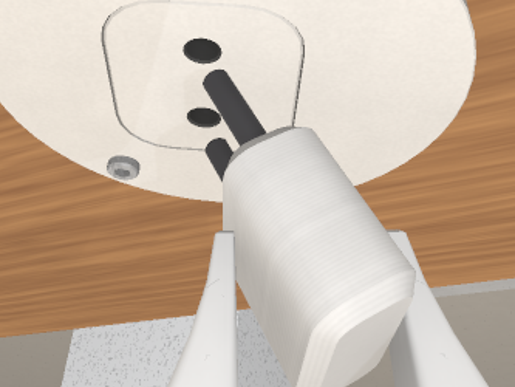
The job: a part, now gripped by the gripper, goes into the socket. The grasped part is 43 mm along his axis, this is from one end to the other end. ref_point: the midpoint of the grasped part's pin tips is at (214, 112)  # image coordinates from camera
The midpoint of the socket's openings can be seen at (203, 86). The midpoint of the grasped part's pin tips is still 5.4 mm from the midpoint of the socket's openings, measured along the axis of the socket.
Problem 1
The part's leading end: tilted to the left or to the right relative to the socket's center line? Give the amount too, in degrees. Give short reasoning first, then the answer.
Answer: Leading end at (214, 112)
30 mm back along its center line: (307, 267)
If it were straight, that would be at (195, 290)
The difference has a component of 110.0 px to the right
At about 7.15 px/mm, that's 110.0 / 7.15 = 15.4 mm
Its rear end leans asin(15.4 / 30) = 31° that way, so its leading end points to the left
Answer: Left, 31 deg
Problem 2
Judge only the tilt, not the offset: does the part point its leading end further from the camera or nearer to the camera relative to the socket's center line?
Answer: Further
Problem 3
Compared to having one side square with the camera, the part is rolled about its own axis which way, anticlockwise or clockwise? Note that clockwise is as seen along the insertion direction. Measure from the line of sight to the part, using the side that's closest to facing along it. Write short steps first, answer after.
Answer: Across its leading end, its midline runs from (202, 117) to (224, 108)
Square to the camera, that would run from (203, 119) to (224, 106)
So it's rolled about 18° clockwise
Answer: Clockwise
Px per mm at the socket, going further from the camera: 3.5
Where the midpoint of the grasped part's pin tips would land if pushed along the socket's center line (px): (216, 87)
